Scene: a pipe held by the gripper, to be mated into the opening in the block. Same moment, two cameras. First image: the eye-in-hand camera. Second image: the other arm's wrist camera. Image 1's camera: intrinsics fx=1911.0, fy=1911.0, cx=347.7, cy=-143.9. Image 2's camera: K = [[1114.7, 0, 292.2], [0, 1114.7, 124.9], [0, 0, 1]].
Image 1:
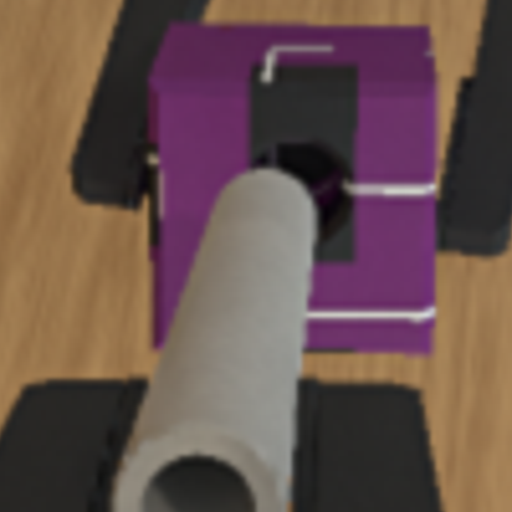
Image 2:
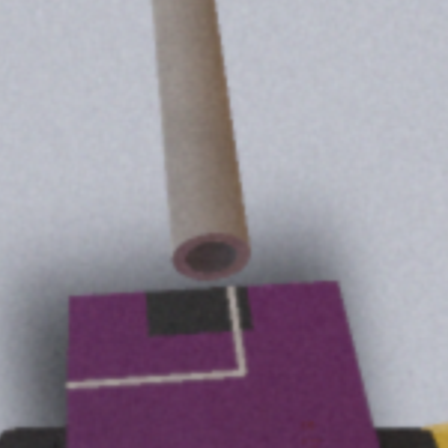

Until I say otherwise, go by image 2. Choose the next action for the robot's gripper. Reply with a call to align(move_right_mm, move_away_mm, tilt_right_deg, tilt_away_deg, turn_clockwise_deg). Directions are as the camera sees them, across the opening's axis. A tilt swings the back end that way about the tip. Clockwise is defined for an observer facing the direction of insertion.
align(-2.8, 1.5, -1, 8, 0)
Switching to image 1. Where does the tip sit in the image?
(264, 220)
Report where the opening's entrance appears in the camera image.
(295, 191)
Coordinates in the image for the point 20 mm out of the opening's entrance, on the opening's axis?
(287, 260)
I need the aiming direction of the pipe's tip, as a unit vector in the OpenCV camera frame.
[0.00, -0.02, 1.00]
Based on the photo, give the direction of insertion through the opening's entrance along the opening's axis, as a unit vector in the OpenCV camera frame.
[0.01, -0.16, 0.99]
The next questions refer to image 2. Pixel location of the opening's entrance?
(199, 347)
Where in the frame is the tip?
(211, 257)
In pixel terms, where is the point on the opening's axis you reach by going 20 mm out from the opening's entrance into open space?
(187, 235)
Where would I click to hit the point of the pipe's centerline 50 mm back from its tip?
(184, 10)
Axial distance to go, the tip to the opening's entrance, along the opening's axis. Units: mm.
13.8 mm
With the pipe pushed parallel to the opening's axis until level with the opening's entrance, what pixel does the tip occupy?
(221, 336)
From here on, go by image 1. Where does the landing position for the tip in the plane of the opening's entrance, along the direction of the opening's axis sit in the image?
(270, 176)
